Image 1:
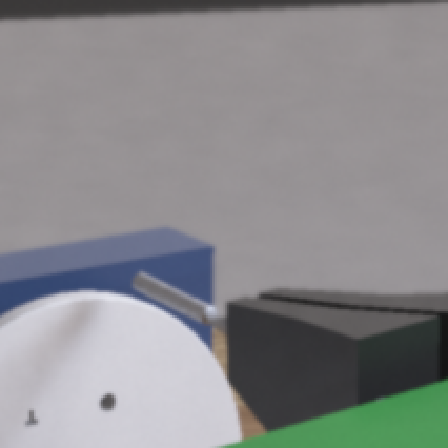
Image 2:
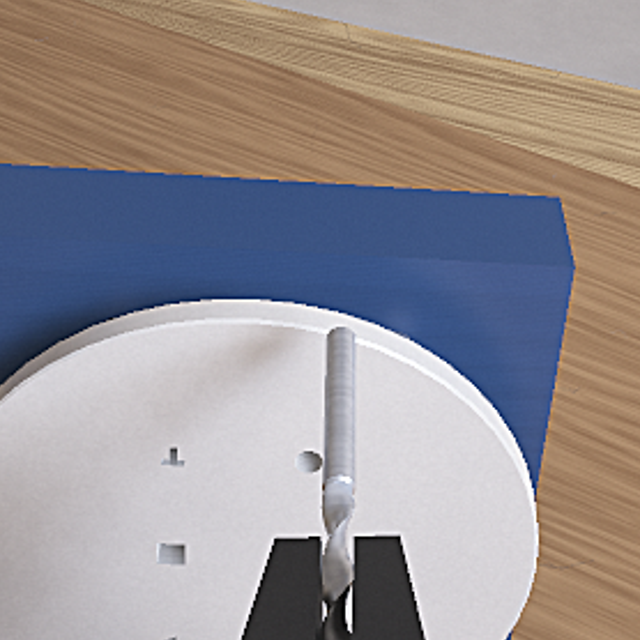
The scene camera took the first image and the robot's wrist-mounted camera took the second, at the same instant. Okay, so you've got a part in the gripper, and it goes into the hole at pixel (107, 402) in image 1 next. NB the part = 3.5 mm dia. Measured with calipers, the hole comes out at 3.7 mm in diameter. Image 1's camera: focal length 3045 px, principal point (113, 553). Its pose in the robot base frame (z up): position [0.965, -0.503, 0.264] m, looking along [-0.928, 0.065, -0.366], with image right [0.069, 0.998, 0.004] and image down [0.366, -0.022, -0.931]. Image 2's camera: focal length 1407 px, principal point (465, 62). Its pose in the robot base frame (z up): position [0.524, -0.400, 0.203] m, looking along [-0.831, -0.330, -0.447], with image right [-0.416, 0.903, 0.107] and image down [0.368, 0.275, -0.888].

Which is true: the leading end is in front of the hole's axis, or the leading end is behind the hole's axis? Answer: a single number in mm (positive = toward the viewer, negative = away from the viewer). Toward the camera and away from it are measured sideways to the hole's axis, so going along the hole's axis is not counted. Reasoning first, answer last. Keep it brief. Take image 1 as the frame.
Image 1: leading end at (139, 280), hole at (107, 402)
Image 2: leading end at (341, 336), hole at (308, 462)
Let g be the gap along the axis, d the offset away from image 1's camera, and s the offset downward in image 1
s ≈ -23.8 mm
In image 1 it looks -5.3 mm out along the axis: 0.6 g + 0.8 d + 0.03 s = -5.3
In image 2 it looks 3.0 mm across the axis (right is positive): 0.85 d - 0.52 s = 3.0
Solving: g = 7.1 mm, d = -11.0 mm
So: 11.0
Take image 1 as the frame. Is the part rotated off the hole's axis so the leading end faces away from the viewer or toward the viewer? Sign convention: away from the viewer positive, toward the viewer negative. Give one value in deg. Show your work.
If it were straight, the part would be seen about 36° from end-on
It's seen about 38° from end-on
Its tail end leans 38 - 36 = 2° away from the viewer, so its leading end points toward the viewer
So: -2
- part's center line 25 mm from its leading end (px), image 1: (213, 318)
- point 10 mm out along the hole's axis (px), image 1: (135, 416)
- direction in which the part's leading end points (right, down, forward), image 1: [-0.54, -0.34, 0.77]
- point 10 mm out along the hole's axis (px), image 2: (305, 519)
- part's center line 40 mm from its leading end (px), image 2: (337, 619)
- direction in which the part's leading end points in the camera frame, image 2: [-0.07, -0.49, 0.87]
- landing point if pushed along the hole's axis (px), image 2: (342, 300)
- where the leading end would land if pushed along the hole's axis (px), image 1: (119, 272)
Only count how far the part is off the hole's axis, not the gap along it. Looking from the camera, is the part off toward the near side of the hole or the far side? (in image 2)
Near side
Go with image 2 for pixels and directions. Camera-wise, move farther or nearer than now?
Farther
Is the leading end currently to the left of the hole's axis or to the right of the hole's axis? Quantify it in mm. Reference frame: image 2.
right, 3.3 mm
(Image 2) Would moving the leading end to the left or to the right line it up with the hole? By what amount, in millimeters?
left, 3.3 mm
